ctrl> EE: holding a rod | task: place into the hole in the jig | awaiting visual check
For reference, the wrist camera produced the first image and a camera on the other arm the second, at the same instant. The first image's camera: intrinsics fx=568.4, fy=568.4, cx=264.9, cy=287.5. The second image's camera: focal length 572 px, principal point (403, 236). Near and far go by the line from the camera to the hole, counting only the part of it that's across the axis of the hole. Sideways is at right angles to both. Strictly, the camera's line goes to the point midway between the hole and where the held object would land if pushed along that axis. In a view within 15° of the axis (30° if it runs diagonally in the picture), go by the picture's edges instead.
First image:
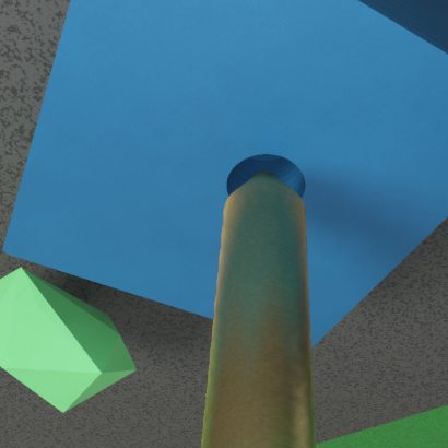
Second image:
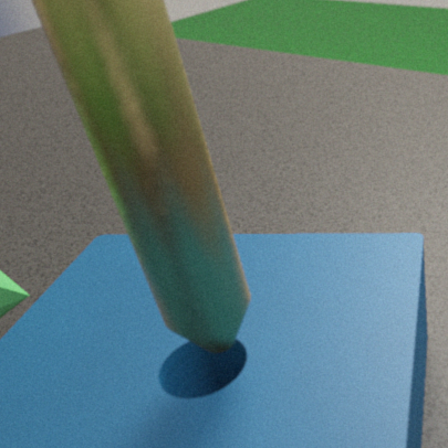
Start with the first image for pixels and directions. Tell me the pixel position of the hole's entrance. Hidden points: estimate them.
(265, 187)
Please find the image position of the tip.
(265, 182)
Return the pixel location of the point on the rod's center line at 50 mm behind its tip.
(261, 323)
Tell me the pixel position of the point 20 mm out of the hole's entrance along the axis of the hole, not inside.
(266, 233)
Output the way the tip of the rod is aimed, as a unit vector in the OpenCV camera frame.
[0.02, -0.76, 0.64]
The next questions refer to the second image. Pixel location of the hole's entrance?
(203, 364)
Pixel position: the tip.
(220, 343)
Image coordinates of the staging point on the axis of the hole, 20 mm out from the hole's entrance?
(183, 308)
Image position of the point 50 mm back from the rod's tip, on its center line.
(163, 179)
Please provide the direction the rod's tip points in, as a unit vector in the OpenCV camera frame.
[0.08, 0.84, 0.54]
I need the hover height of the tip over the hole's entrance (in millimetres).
5 mm
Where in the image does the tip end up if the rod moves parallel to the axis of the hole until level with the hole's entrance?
(225, 357)
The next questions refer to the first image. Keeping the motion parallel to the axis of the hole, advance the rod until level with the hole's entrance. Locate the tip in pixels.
(265, 171)
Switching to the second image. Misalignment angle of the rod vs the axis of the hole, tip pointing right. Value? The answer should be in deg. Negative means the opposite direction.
1
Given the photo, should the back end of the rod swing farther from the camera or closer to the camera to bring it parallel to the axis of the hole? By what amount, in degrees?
closer, 2°
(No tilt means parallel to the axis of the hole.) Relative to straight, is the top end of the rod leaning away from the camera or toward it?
It leans 2 degrees away from the camera.
